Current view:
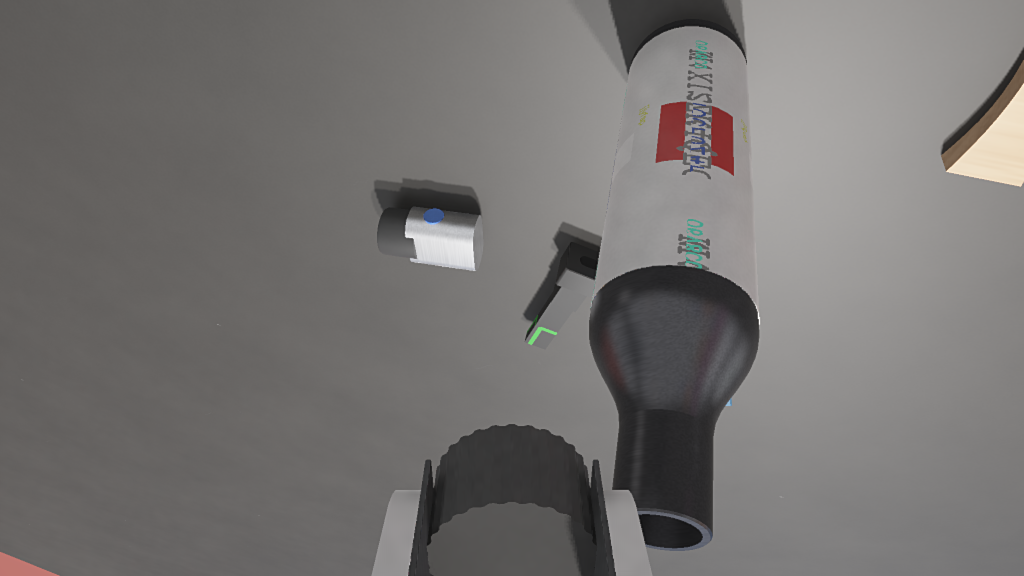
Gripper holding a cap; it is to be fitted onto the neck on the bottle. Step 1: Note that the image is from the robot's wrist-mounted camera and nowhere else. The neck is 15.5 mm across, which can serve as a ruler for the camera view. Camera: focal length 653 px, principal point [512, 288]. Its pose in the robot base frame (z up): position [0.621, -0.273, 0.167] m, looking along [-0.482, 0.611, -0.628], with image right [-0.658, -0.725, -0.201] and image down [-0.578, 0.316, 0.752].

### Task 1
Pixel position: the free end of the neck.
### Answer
[659, 531]
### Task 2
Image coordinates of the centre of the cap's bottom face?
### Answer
[512, 480]
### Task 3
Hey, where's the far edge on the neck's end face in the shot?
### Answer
[653, 549]
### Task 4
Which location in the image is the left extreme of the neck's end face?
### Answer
[608, 522]
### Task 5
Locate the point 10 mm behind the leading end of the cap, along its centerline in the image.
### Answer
[512, 545]
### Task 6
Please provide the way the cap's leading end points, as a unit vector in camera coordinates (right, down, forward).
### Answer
[0.00, -0.53, 0.85]
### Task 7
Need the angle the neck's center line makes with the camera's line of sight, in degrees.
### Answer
69
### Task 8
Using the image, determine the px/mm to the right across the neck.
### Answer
6.8
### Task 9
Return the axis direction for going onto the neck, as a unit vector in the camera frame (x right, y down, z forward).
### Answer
[0.20, -0.75, 0.63]
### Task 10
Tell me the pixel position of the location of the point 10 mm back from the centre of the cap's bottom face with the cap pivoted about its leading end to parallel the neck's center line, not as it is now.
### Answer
[495, 556]
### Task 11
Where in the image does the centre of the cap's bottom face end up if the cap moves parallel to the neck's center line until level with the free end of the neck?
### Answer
[517, 453]
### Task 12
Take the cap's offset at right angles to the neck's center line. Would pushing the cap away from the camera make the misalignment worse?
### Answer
No
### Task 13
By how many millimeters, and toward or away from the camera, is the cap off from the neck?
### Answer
18.3 mm toward the camera.
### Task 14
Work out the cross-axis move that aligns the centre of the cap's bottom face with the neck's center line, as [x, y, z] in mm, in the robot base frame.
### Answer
[-27.8, -4.7, 0.0]
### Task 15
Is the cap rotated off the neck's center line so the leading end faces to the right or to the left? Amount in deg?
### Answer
12° left
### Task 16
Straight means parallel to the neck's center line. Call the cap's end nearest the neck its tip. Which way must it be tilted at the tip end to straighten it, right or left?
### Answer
right
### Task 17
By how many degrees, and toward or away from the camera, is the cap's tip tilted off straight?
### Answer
18 degrees, away from the camera.
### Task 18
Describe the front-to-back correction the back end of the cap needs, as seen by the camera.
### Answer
Leaning away from the camera
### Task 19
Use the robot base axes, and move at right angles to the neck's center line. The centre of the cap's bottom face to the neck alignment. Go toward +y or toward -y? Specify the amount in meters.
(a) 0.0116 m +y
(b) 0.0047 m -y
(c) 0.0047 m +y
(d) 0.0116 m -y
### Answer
b
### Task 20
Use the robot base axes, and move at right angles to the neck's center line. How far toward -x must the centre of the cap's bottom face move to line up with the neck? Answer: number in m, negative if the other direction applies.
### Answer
0.0278
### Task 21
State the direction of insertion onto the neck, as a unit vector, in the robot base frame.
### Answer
[0.00, 0.00, -1.00]
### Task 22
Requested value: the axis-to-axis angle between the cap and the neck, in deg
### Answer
21
